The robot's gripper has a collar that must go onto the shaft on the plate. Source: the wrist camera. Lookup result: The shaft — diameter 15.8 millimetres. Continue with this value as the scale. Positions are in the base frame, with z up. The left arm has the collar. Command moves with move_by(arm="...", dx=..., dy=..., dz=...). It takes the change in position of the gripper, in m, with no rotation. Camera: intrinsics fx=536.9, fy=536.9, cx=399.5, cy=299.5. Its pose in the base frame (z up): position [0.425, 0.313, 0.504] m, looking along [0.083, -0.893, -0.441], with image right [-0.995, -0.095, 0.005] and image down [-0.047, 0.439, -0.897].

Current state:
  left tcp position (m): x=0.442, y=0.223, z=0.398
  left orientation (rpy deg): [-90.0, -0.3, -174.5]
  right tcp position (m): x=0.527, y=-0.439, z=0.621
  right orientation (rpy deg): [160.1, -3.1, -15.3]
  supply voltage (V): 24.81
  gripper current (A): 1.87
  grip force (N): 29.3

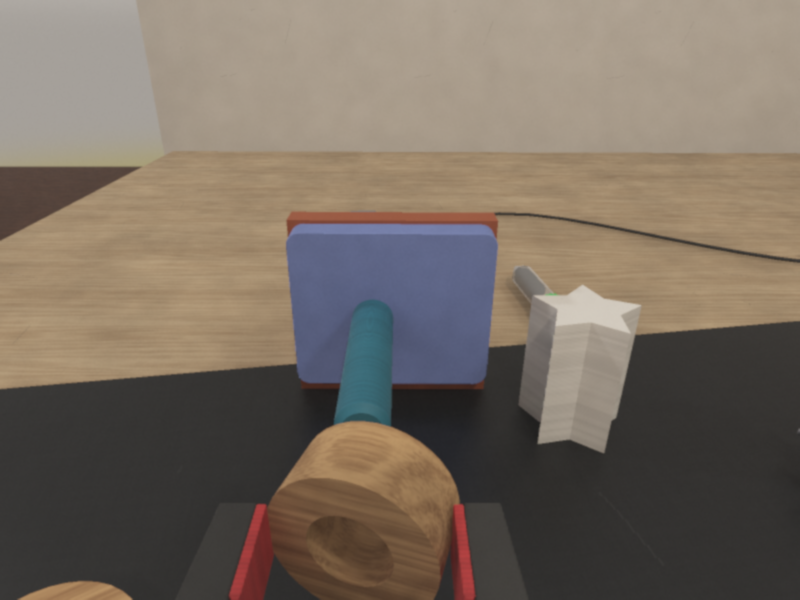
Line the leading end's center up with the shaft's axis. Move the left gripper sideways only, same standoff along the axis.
move_by(arm="left", dx=0.005, dy=0.000, dz=0.008)

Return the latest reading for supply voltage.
24.81 V
